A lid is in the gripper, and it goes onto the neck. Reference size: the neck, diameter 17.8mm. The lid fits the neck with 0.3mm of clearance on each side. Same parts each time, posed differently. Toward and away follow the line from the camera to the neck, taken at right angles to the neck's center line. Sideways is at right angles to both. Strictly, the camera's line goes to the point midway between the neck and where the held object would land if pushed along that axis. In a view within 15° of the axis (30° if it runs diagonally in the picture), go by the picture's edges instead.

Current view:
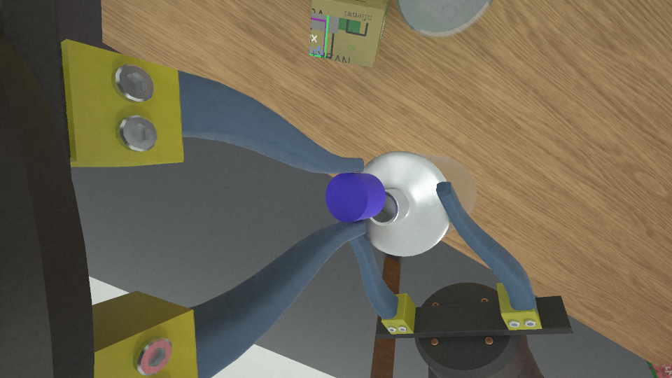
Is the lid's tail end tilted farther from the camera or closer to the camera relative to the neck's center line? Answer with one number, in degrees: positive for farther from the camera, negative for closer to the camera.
1
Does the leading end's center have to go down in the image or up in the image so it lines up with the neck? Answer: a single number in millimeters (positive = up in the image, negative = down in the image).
-7.7
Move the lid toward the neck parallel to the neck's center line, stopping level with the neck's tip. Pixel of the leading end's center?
(375, 193)
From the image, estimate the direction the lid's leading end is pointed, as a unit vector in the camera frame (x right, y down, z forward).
[0.55, -0.02, 0.83]
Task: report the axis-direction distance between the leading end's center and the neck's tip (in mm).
11.3

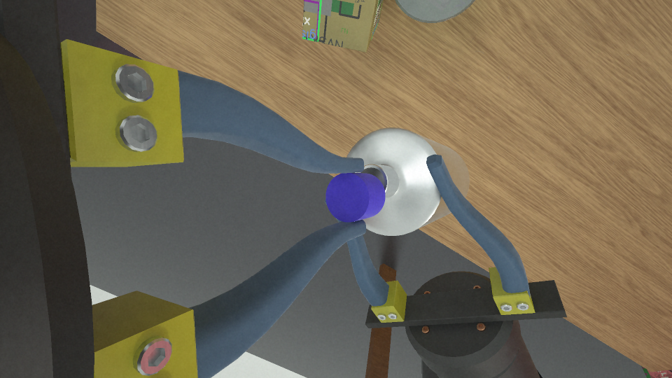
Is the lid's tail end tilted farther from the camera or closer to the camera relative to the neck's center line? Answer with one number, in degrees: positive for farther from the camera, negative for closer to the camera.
0
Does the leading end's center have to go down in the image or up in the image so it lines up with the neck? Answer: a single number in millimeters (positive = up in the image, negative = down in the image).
6.2
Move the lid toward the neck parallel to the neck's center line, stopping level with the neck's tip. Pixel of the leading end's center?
(369, 195)
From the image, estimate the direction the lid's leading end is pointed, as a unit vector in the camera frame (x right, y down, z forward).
[0.52, -0.03, 0.85]
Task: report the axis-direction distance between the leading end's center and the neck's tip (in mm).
5.1

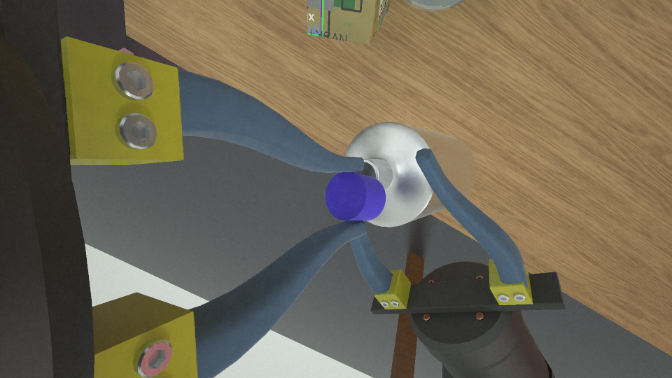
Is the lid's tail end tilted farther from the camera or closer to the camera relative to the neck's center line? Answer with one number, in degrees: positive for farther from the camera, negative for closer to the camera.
-2
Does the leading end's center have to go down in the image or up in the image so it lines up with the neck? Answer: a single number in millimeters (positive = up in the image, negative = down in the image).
11.0
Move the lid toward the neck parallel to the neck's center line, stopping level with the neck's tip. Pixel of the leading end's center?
(375, 196)
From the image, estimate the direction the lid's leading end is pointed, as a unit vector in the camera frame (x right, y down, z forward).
[0.59, 0.10, 0.80]
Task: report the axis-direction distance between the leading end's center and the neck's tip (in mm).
9.1

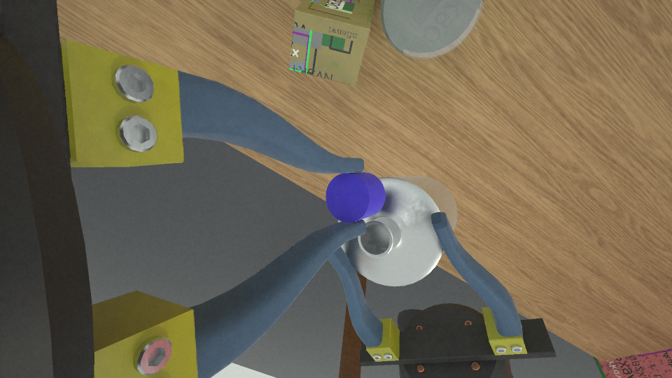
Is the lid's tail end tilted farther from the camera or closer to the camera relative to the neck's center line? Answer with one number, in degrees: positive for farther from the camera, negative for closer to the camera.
6
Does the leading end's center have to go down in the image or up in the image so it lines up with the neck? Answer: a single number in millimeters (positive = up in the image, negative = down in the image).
-21.5
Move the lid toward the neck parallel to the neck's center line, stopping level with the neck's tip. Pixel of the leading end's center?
(365, 194)
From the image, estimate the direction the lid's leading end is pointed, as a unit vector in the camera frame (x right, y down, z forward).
[0.52, -0.07, 0.85]
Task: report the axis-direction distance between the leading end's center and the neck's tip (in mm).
1.3

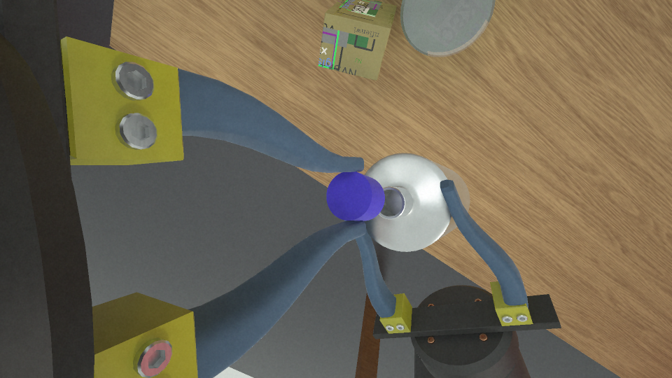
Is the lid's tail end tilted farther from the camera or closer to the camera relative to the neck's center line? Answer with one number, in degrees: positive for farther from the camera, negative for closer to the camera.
-3
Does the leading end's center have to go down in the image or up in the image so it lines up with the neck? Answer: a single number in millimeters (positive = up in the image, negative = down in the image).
-2.9
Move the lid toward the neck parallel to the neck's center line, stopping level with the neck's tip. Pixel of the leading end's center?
(381, 198)
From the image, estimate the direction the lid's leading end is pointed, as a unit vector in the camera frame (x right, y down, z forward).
[0.45, 0.10, 0.89]
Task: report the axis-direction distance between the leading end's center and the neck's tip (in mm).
24.5
